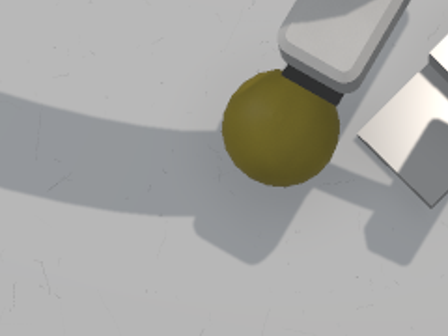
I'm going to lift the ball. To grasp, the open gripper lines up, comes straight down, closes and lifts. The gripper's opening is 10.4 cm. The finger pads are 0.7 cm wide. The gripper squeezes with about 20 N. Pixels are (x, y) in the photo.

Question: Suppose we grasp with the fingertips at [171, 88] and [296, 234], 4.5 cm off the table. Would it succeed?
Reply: No
